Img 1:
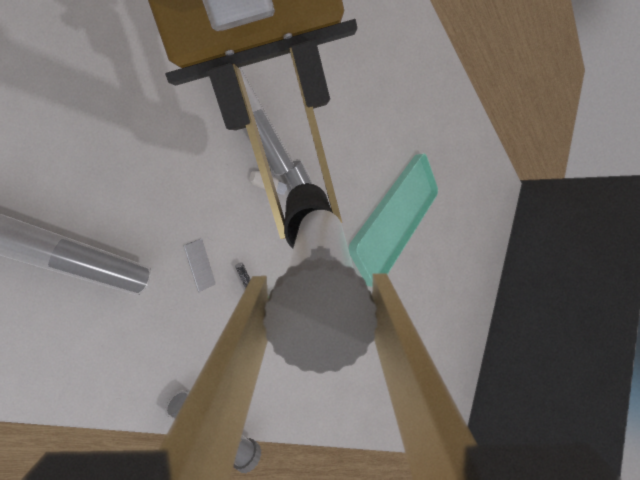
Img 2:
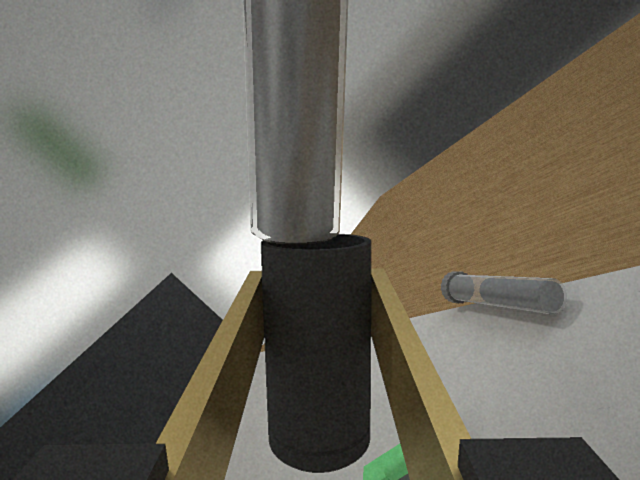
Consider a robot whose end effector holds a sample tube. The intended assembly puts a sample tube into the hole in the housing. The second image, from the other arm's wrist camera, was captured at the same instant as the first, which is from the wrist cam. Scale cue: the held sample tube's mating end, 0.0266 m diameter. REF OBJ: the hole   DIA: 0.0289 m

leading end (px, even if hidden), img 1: [320, 231]
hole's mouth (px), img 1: [310, 230]
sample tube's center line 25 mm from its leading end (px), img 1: [320, 240]
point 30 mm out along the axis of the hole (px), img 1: [312, 248]
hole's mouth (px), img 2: [316, 240]
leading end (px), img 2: [295, 232]
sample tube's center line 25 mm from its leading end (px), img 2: [295, 147]
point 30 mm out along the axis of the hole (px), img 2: [314, 136]
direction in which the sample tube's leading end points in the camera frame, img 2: [-0.02, 0.96, 0.29]
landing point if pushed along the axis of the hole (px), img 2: [295, 240]
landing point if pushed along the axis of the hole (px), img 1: [320, 229]
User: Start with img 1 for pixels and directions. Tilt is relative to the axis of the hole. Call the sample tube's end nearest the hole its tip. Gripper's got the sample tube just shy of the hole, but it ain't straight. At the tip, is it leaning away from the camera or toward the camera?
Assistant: Away
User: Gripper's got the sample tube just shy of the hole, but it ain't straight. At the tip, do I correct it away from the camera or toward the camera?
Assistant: Toward
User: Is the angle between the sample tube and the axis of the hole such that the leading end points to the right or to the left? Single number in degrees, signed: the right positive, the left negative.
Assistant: 2.8
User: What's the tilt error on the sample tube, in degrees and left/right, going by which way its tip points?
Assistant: 2.8° right
